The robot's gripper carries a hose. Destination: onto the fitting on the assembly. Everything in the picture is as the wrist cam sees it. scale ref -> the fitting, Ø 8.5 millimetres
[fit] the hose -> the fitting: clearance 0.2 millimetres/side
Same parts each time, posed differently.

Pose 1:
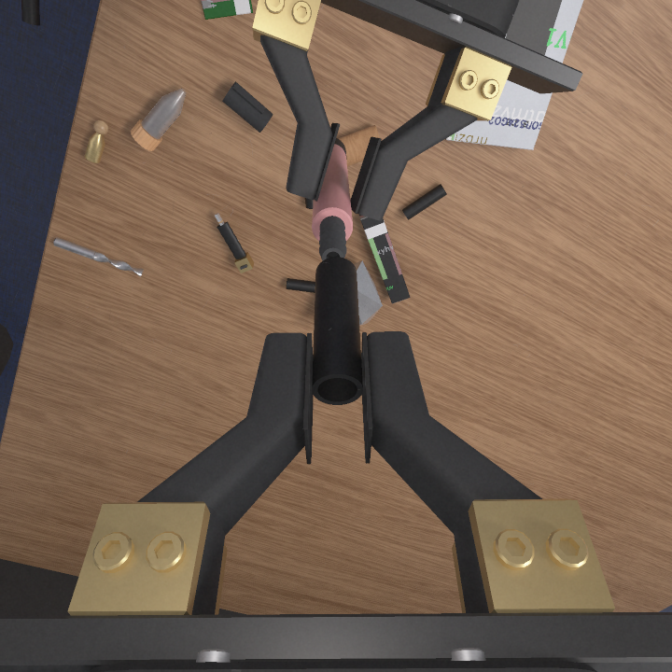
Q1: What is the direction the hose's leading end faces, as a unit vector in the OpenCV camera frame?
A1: [0.00, -0.74, 0.67]

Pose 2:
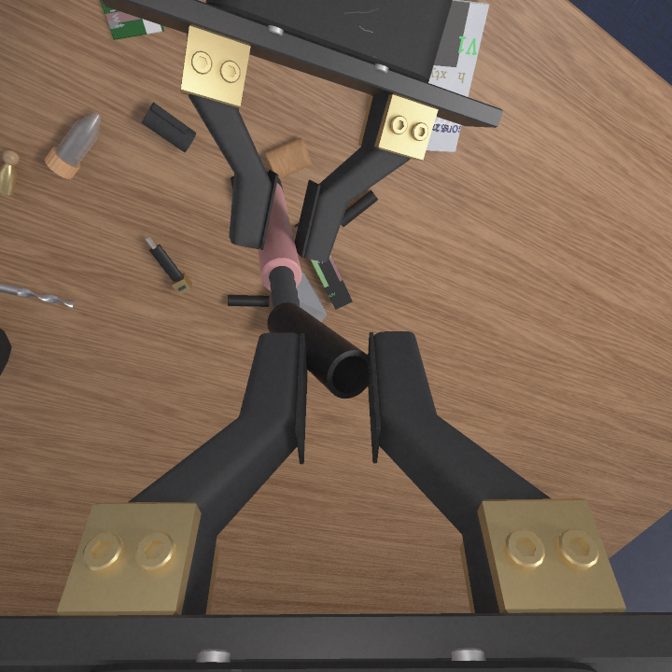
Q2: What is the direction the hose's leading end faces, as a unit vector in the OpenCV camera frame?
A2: [-0.43, -0.33, 0.84]

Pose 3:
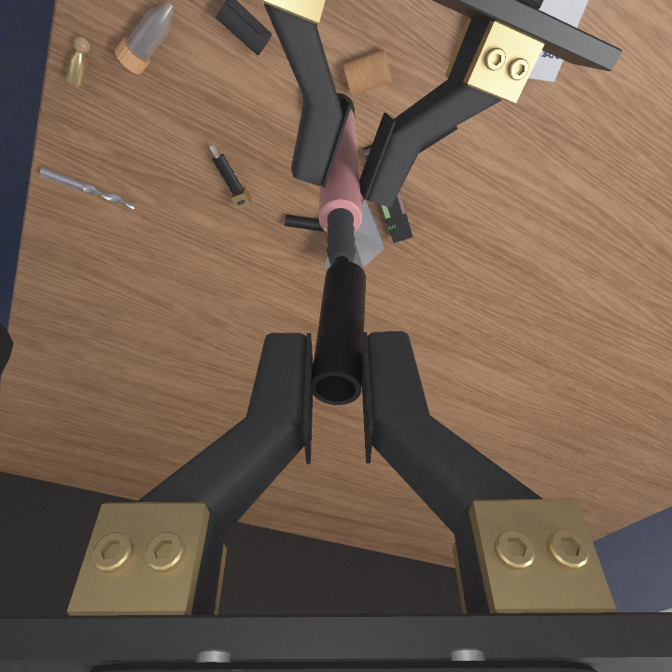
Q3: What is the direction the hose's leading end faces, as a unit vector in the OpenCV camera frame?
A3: [0.07, -0.71, 0.70]

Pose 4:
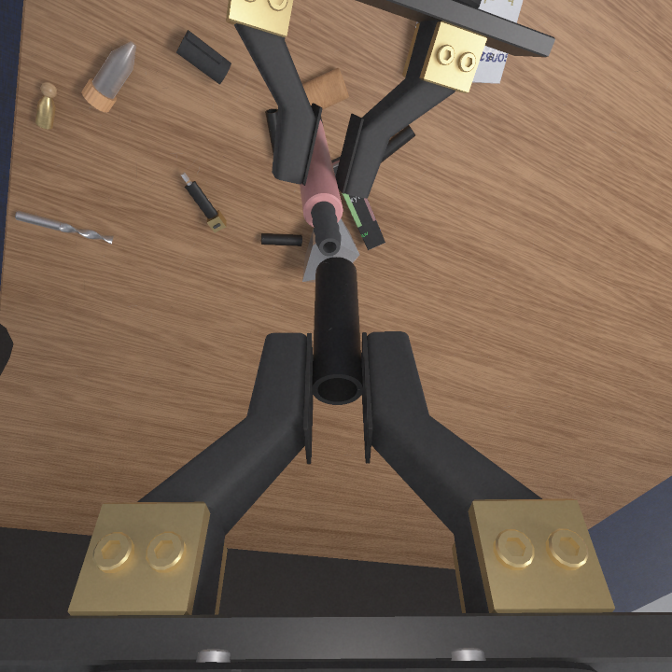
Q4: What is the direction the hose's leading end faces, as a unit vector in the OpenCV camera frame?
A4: [0.00, -0.74, 0.67]

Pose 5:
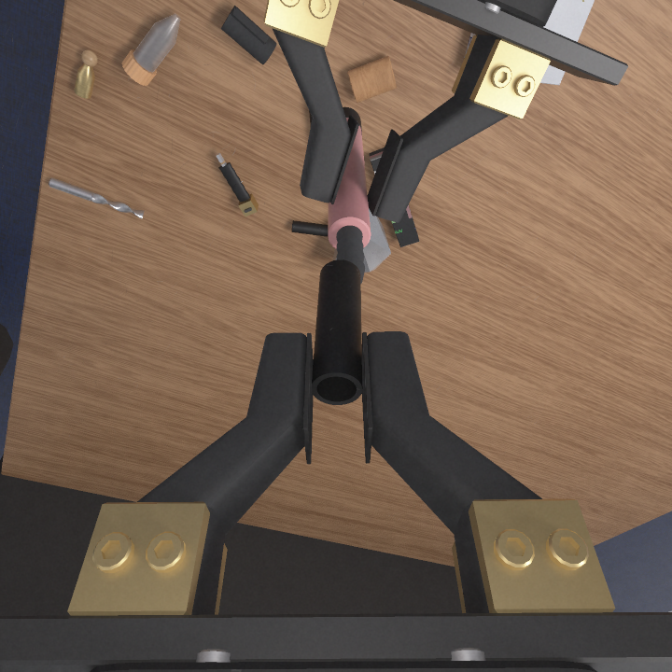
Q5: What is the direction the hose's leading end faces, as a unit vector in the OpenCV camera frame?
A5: [0.03, -0.72, 0.69]

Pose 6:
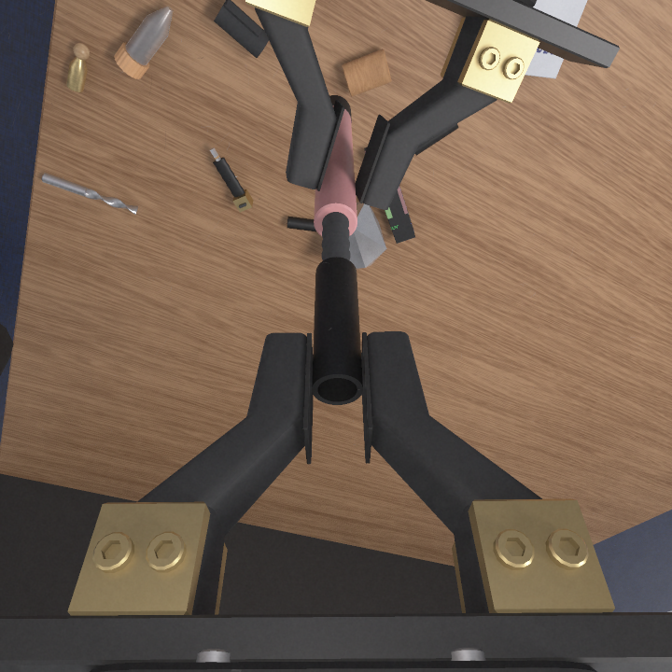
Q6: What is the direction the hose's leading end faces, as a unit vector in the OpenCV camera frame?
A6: [0.00, -0.74, 0.67]
